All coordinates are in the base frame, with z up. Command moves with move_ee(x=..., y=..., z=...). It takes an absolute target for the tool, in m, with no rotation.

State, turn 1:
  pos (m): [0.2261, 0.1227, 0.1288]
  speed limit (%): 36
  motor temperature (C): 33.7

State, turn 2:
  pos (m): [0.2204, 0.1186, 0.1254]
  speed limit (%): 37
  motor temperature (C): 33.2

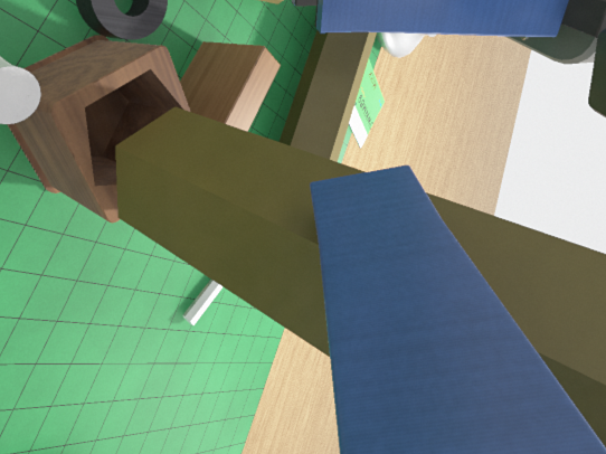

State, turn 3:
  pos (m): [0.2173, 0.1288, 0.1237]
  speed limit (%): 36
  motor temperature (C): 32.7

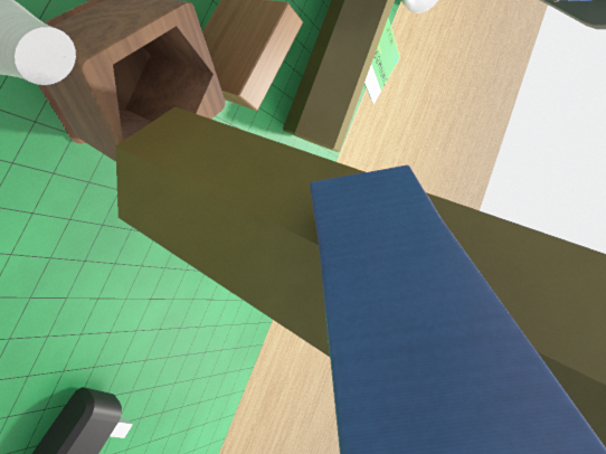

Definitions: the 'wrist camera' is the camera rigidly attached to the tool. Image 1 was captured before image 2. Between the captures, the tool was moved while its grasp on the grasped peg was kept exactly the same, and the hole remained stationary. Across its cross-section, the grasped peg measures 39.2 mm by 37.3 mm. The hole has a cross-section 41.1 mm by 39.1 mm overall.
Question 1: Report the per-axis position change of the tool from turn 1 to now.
[-0.0088, 0.0061, -0.0051]
